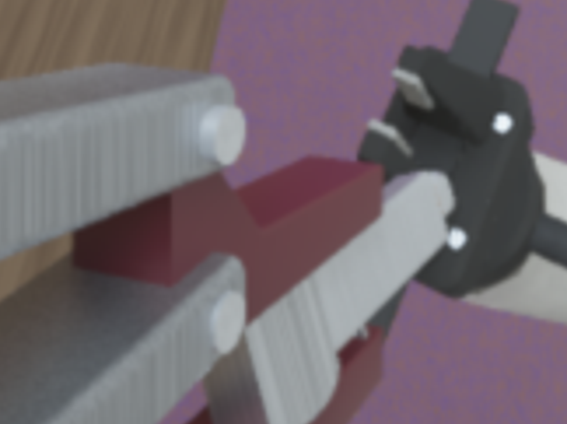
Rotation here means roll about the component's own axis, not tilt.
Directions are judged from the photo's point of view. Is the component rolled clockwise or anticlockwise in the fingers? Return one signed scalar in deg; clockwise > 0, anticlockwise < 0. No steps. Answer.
-18
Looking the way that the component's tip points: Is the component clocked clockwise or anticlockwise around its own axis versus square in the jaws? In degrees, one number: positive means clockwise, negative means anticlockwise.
-18
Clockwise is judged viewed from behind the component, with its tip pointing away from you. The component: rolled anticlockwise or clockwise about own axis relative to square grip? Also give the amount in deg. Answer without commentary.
Anticlockwise, 18°
